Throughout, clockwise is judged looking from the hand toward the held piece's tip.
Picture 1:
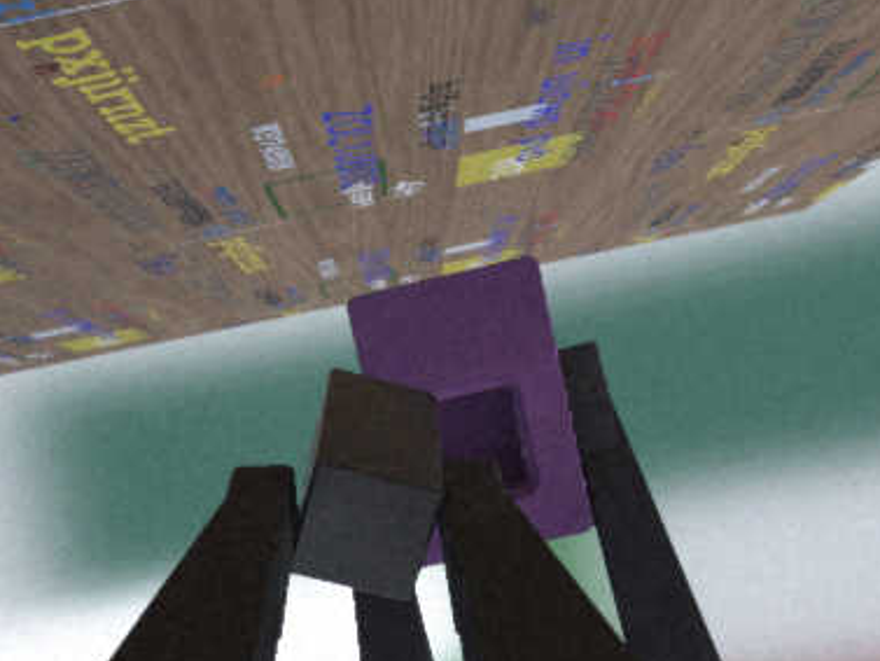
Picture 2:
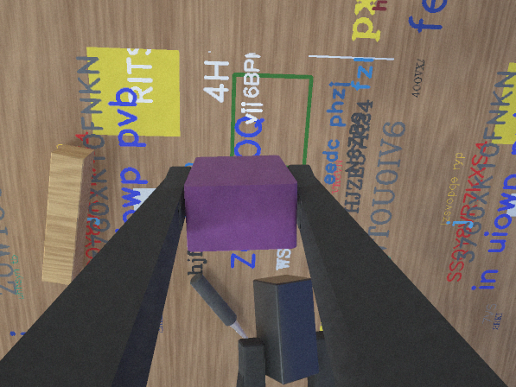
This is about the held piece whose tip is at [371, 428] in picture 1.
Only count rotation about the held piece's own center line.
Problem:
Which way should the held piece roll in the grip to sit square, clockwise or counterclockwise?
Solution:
counterclockwise
